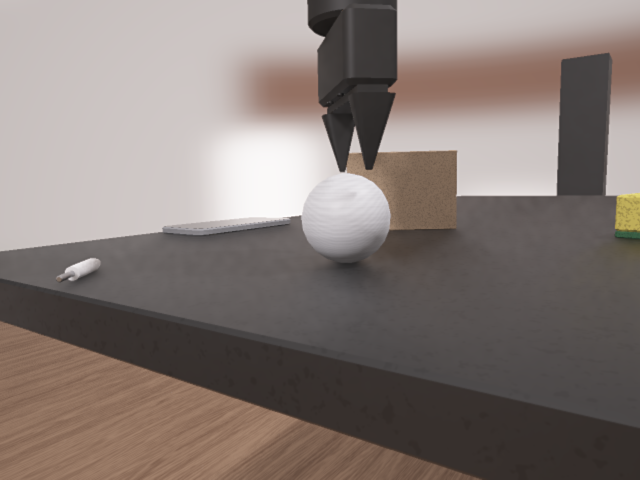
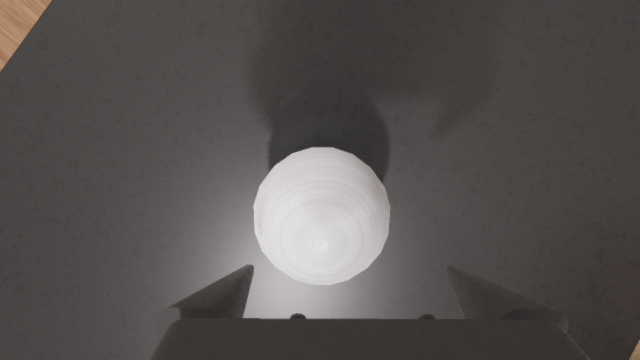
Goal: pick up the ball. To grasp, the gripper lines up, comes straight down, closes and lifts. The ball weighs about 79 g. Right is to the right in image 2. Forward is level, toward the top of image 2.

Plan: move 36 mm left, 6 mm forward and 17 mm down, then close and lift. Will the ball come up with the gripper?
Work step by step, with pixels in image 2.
Open fingertips: [177, 235] and [353, 235]
Their height above the table: 47 mm
Way in: a finger hits the ball at [355, 246].
Answer: No

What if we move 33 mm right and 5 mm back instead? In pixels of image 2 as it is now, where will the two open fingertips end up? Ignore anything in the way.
[336, 280] and [528, 281]

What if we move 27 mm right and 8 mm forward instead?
[322, 249] and [519, 250]

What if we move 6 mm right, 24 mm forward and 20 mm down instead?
[274, 195] and [453, 195]
